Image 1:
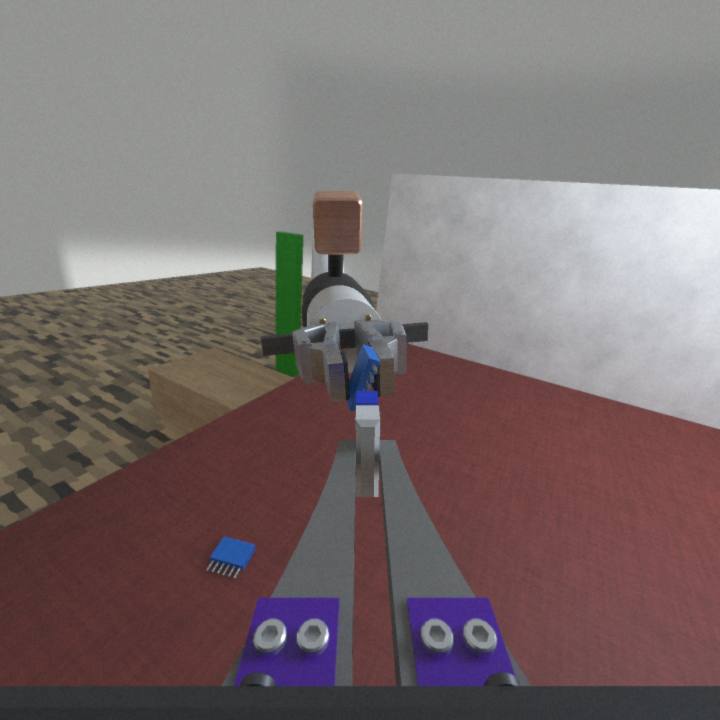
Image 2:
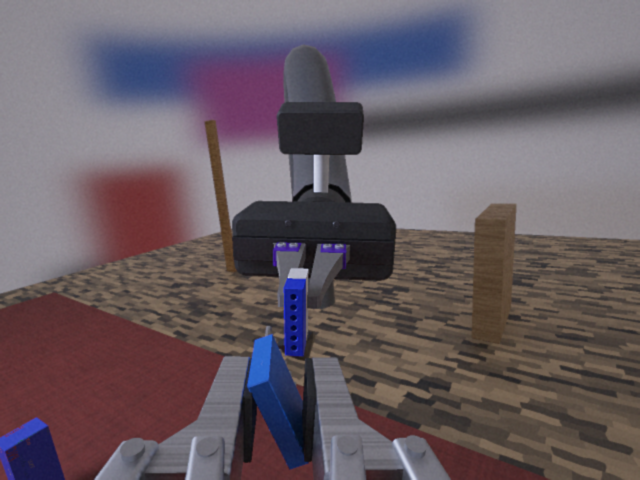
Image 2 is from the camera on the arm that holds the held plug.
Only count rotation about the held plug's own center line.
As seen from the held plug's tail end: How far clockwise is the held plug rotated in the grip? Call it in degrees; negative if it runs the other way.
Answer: -23
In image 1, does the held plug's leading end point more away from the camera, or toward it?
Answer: Toward
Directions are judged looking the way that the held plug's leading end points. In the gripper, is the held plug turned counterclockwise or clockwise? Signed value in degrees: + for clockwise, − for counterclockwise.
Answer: -23
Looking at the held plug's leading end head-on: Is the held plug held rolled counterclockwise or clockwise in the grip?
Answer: Clockwise
